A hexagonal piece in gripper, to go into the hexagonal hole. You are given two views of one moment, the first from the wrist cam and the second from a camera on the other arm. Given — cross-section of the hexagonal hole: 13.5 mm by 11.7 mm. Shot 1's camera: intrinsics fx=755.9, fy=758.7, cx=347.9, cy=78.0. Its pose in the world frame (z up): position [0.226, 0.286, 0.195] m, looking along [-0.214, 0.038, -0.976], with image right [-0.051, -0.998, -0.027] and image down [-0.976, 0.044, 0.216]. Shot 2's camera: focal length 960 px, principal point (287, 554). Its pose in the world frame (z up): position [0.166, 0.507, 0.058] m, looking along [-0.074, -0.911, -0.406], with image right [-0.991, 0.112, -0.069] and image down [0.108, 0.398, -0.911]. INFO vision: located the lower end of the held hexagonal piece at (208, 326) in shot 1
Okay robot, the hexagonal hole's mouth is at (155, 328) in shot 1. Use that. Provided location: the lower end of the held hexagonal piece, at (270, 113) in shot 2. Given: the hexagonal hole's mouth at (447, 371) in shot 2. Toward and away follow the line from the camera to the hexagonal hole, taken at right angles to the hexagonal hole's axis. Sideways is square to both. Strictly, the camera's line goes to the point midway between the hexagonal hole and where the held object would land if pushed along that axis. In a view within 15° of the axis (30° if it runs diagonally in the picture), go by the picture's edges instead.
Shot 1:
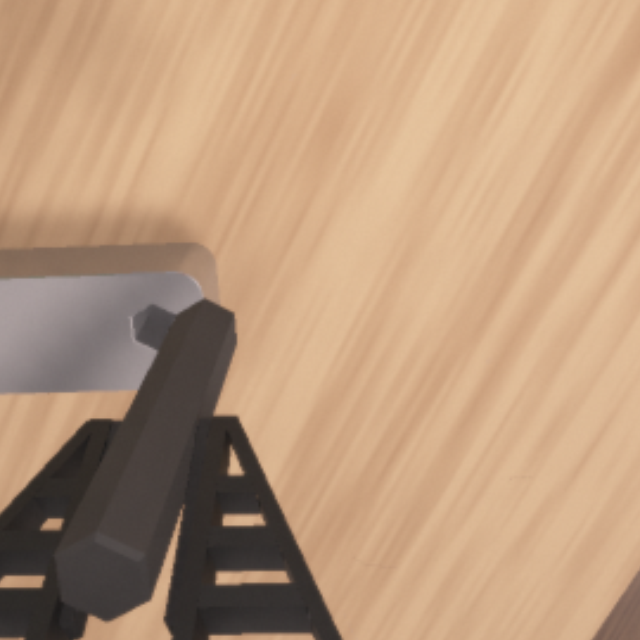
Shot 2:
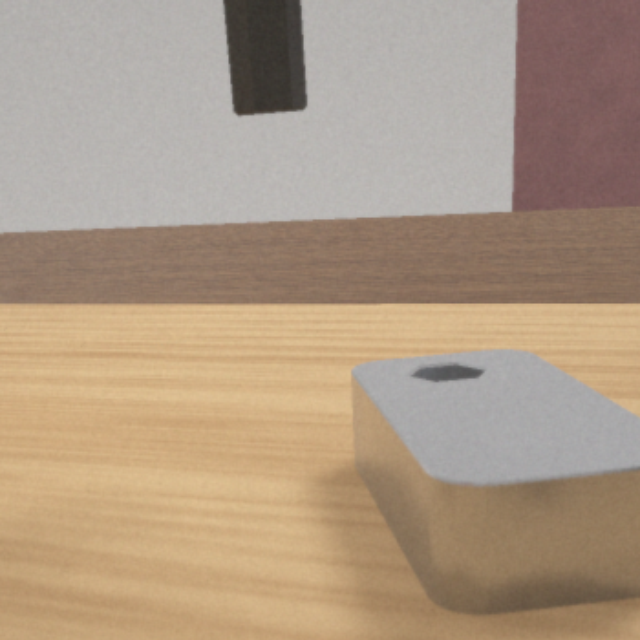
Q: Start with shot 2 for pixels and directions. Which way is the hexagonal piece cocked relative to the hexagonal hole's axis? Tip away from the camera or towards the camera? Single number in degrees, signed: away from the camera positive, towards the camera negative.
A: +1
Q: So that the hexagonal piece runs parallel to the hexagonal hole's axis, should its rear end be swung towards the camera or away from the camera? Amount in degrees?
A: away, 1°
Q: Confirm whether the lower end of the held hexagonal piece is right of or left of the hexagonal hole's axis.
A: left
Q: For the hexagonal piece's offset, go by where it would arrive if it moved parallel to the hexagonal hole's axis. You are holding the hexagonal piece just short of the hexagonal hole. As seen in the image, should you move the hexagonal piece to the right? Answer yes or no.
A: Yes
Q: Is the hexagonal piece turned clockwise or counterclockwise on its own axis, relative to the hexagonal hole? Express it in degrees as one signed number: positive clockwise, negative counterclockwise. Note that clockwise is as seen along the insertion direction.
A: 0
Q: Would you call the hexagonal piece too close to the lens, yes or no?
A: No
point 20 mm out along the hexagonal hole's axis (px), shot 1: (131, 374)
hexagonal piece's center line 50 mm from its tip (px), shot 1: (124, 526)
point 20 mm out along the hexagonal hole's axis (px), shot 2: (446, 251)
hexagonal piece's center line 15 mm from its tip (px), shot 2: (263, 16)
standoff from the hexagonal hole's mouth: 42.8 mm
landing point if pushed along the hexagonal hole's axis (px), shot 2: (287, 354)
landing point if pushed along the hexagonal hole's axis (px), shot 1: (243, 235)
